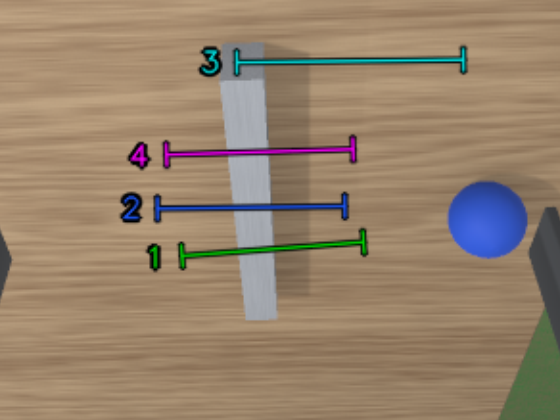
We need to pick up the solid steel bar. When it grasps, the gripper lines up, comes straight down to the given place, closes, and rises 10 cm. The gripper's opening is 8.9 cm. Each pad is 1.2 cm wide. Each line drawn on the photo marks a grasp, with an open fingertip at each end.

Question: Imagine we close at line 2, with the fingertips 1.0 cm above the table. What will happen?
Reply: It's held firmly, and lifts cleanly.
